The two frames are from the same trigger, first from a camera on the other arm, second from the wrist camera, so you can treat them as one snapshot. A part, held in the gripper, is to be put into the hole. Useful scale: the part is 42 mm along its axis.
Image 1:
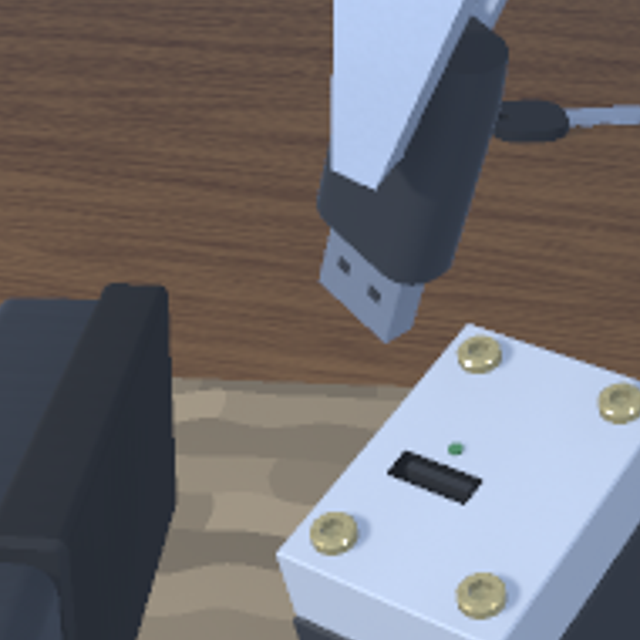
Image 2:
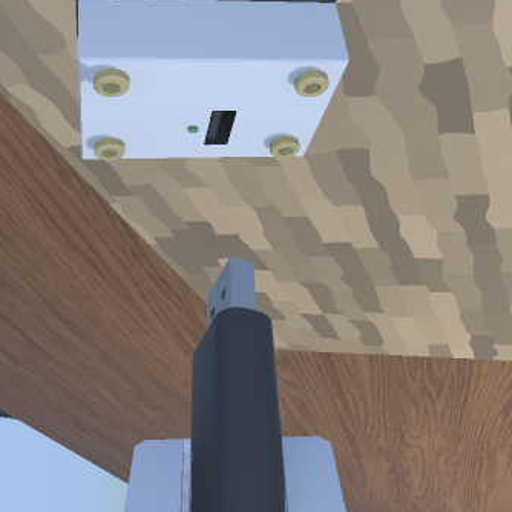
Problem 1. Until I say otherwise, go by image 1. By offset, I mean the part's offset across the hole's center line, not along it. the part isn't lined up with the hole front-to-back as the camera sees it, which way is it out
back, away from the camera
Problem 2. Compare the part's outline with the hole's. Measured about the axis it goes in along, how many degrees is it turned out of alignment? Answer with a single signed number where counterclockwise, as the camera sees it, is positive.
-13 degrees
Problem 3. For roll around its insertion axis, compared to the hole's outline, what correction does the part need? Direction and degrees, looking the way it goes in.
Counterclockwise 13°
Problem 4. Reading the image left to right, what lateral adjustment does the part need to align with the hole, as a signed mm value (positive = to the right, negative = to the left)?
+3.7 mm
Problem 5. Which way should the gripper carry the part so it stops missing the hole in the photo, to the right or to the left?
It should carry it to the right.
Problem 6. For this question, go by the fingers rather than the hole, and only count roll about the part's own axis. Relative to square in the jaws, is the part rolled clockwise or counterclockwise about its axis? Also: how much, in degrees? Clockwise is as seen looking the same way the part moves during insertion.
21° clockwise
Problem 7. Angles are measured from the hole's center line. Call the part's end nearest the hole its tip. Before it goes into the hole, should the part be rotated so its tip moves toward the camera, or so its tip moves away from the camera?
It should be rotated so its tip moves toward the camera.
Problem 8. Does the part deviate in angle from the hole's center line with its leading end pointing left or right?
left
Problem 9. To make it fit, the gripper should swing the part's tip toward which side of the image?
Right
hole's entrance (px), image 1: (434, 477)
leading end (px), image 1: (364, 305)
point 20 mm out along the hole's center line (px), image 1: (410, 367)
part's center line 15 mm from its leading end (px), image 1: (388, 215)
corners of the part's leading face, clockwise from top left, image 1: (317, 281), (344, 266), (412, 329), (384, 345)
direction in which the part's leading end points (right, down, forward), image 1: [-0.18, 0.70, 0.69]
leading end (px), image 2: (229, 279)
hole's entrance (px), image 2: (219, 128)
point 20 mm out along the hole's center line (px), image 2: (230, 225)
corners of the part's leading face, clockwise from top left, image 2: (229, 255), (254, 261), (229, 303), (206, 297)
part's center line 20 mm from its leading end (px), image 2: (232, 383)
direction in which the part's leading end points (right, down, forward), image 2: [-0.01, -0.60, 0.80]
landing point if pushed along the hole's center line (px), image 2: (214, 142)
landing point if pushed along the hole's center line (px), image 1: (401, 462)
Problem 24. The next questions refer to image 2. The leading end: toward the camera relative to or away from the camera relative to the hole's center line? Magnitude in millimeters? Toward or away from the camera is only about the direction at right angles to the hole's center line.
5.1 mm away
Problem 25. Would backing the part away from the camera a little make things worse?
Yes
